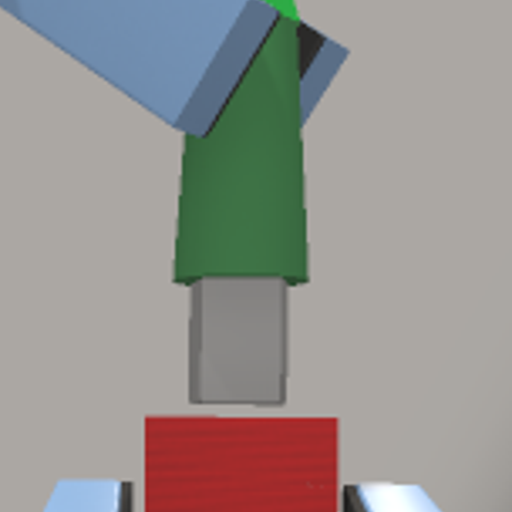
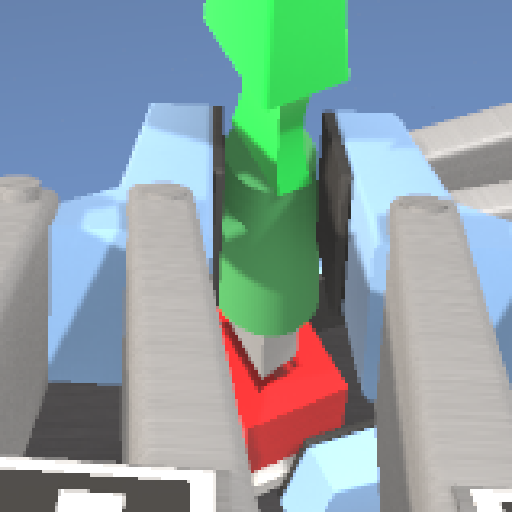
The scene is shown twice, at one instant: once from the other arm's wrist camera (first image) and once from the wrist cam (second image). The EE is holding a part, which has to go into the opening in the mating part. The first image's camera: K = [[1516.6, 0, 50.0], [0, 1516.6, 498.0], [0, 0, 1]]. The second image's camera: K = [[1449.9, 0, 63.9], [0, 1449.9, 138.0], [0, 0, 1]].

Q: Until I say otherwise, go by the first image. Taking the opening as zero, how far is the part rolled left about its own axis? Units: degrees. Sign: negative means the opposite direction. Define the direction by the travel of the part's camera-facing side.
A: 0
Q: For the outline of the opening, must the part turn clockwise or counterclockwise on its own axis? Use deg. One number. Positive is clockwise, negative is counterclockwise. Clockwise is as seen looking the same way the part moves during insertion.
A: 0
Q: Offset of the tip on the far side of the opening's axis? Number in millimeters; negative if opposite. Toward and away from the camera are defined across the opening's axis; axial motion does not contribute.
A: 0
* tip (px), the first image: (238, 403)
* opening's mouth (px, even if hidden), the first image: (238, 419)
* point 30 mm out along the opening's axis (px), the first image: (241, 182)
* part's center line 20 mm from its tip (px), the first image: (241, 245)
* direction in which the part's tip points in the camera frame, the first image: [-0.01, 1.00, 0.02]
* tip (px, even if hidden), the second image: (262, 339)
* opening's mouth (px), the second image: (261, 345)
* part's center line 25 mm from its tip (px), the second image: (266, 249)
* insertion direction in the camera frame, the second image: [0.09, 0.61, 0.79]
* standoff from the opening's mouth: 2 mm
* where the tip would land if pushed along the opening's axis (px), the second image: (262, 345)
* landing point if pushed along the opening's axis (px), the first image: (238, 419)
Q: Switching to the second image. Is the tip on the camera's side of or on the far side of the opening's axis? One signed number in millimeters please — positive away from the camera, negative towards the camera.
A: 0
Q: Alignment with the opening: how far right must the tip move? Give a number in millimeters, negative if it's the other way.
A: 0
